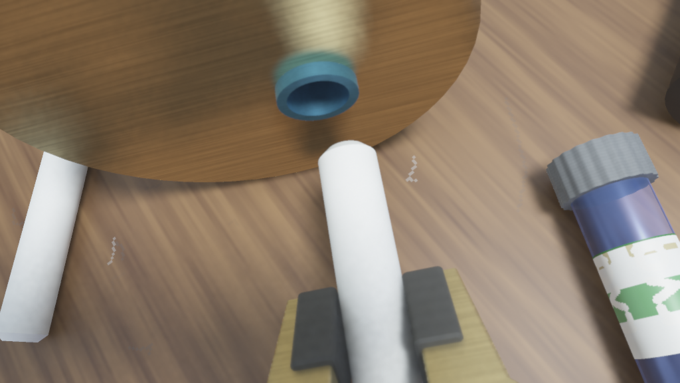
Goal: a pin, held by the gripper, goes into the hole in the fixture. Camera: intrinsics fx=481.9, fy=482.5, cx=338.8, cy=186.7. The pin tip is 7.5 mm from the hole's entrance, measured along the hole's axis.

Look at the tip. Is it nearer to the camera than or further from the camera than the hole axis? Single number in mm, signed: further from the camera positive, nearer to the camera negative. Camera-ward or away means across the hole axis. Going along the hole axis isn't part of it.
9.0
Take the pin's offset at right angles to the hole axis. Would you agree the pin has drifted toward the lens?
No
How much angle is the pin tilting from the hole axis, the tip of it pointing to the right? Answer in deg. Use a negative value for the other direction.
0
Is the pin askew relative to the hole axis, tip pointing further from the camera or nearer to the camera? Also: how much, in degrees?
Further, 2°
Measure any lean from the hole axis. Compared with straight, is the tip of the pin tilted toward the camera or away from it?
The tip is tilted 2° away from the camera.
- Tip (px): [345, 150]
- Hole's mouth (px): [318, 99]
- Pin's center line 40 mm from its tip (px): [382, 353]
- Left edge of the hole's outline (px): [287, 104]
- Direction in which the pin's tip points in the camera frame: [-0.15, -0.90, 0.40]
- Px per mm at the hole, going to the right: 5.2
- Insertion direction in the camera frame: [-0.16, -0.92, 0.36]
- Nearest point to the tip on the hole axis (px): [324, 133]
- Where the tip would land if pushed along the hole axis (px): [339, 118]
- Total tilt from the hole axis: 2°
